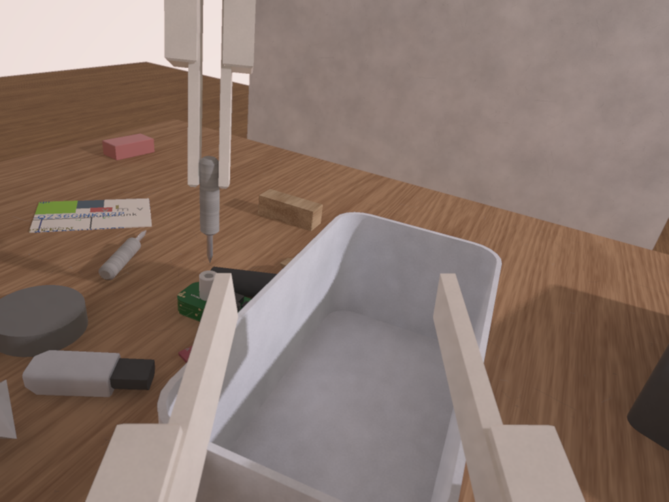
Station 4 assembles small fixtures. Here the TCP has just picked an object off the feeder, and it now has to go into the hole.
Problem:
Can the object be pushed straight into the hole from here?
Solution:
Yes. It's lined up and straight, so push it straight in.
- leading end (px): [209, 262]
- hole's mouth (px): [208, 275]
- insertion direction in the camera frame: [-0.12, 0.87, 0.48]
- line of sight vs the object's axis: 58.9°
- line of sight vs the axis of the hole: 57.4°
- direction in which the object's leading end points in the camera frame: [-0.12, 0.87, 0.48]
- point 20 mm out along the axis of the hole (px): [208, 246]
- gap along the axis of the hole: 0.87 cm
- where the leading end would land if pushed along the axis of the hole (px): [209, 275]
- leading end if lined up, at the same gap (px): [208, 262]
